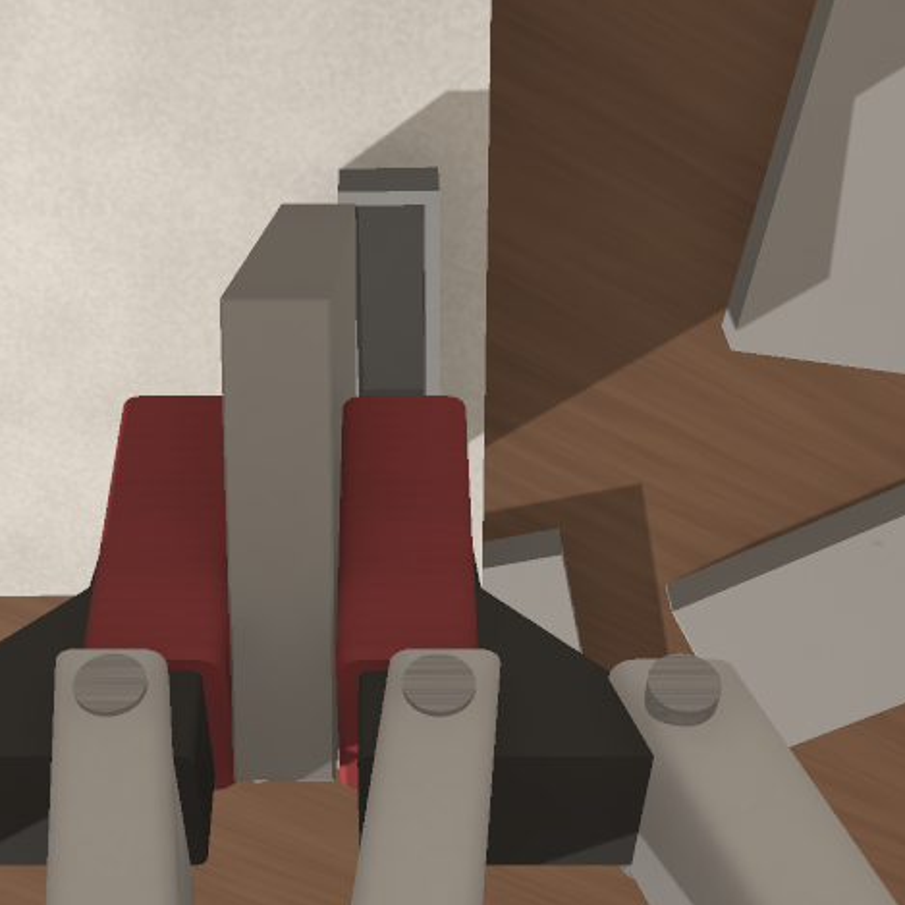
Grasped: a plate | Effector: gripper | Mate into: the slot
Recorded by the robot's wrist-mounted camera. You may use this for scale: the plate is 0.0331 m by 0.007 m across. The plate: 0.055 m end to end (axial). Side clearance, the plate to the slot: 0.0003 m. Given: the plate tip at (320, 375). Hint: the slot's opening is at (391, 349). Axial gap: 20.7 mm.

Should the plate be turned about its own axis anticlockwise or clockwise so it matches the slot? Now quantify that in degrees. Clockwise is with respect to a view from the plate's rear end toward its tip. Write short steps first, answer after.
Across its tip, its midline runs from (284, 375) to (356, 375)
Matched to the slot, that would run from (284, 376) to (356, 374)
So it's rolled about 1° clockwise
Answer: anticlockwise, 1°
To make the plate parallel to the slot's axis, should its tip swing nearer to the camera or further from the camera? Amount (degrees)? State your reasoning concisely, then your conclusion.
Tip at (320, 375)
50 mm back along its center line: (285, 529)
If it were straight, that would be at (297, 702)
The difference has a component of 156.7 px nearer to the camera
At about 11.5 px/mm, that's 156.7 / 11.5 = 13.6 mm
Its rear end leans asin(13.6 / 50) = 16° that way, so its tip points further from the camera
Answer: nearer, 16°
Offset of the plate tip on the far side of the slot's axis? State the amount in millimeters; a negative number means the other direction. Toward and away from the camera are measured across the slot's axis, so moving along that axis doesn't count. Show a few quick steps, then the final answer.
Tip at (320, 375), slot at (391, 349)
Gap along the axis ≈ 20.7 mm
Pushed straight in, it lands at (327, 285)
Its miss has a component of 61.6 px nearer to the camera
Scale that way ≈ 8.29 px/mm
Offset = 61.6 / 8.29 = 7.4 mm
Answer: -7.4
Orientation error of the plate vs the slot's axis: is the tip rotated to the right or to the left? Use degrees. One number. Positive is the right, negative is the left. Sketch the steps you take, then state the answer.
Tip at (320, 375)
50 mm back along its center line: (285, 529)
If it were straight, that would be at (297, 702)
The difference has a component of 14.2 px to the left
At about 14.3 px/mm, that's 14.2 / 14.3 = 1.0 mm
Its rear end leans asin(1.0 / 50) = 1° that way, so its tip points to the right
Answer: 1
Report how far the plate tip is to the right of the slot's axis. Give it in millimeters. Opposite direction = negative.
-7.3
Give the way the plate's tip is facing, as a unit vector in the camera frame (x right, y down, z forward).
[0.01, -0.30, 0.95]
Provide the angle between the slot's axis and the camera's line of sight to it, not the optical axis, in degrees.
27°
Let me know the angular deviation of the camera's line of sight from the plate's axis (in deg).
12°
